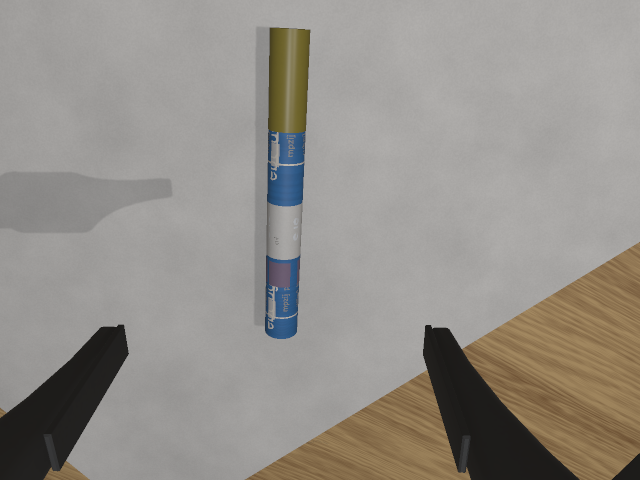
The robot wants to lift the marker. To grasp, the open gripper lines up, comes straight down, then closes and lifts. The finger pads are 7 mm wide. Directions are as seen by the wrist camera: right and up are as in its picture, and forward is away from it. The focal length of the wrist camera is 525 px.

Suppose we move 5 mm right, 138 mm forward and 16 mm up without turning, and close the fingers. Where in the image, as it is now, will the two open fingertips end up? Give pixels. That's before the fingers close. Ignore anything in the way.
(245, 250) and (376, 250)

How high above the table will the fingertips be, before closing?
6 mm

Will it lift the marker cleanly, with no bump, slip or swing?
Yes.

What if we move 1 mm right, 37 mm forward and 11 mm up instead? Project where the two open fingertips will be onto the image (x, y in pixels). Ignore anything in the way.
(177, 274) and (399, 275)

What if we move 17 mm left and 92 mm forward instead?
(169, 293) and (330, 294)
